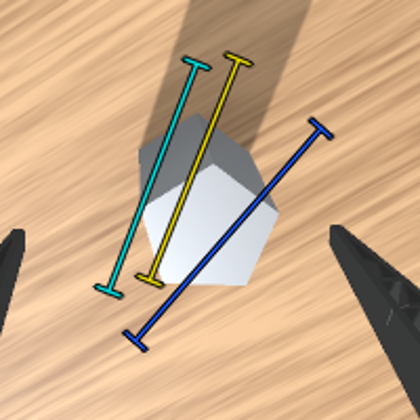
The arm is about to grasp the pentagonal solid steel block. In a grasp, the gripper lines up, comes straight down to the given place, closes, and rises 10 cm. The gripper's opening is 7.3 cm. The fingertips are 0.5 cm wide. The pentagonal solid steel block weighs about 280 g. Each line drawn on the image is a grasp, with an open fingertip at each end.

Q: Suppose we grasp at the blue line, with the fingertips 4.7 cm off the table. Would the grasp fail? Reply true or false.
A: true
